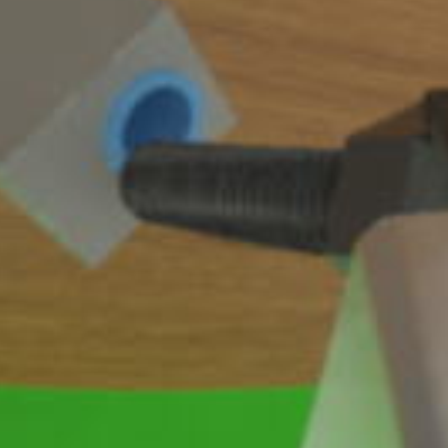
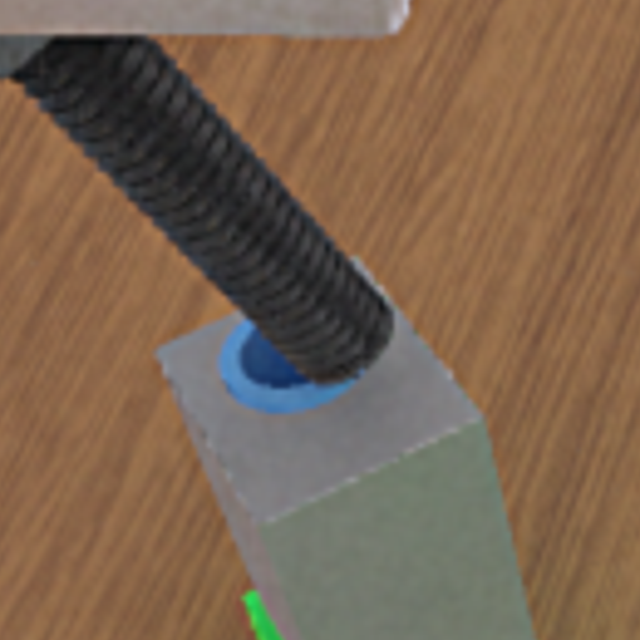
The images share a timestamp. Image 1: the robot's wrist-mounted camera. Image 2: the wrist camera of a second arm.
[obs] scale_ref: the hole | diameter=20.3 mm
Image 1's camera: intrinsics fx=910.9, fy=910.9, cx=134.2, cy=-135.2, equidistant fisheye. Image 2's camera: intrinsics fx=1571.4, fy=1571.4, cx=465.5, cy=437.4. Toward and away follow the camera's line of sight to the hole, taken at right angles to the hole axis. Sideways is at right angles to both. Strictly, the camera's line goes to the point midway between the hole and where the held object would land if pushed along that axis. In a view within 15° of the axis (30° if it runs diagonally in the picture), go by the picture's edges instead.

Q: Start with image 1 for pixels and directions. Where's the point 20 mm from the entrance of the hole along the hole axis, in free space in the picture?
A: (214, 159)

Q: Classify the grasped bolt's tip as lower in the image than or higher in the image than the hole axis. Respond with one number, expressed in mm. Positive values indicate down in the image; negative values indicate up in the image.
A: 11.1

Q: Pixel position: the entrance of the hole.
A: (157, 127)

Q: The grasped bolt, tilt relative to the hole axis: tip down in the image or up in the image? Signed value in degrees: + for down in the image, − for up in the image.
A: 13

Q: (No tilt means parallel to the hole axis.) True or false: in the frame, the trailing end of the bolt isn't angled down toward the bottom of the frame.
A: True

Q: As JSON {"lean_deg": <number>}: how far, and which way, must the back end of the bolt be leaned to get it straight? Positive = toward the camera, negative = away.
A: {"lean_deg": -17}

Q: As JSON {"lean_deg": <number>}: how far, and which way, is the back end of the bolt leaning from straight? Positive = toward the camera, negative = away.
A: {"lean_deg": 17}

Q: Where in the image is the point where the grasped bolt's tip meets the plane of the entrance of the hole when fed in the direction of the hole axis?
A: (144, 175)

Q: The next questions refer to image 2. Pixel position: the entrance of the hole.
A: (294, 347)

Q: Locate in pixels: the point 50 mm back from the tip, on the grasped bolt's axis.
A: (164, 145)

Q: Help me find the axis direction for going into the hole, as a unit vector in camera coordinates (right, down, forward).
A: [0.17, 0.68, 0.71]

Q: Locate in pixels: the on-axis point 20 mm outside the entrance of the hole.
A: (265, 261)

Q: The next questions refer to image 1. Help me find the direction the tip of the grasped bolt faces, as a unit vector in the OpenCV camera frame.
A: [-0.49, 0.23, 0.84]

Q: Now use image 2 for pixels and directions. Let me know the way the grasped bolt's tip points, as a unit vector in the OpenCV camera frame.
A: [0.52, 0.57, 0.64]

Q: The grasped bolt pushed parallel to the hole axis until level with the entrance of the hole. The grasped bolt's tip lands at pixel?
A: (354, 358)

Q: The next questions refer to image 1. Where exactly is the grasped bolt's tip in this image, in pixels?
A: (153, 181)

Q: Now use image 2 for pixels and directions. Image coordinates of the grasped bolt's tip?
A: (349, 343)

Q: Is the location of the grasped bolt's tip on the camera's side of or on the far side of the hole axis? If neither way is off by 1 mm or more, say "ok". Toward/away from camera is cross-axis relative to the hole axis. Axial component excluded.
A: camera's side

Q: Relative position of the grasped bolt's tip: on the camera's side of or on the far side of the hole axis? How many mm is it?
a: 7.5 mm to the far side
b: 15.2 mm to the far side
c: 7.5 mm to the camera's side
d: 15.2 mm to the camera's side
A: c
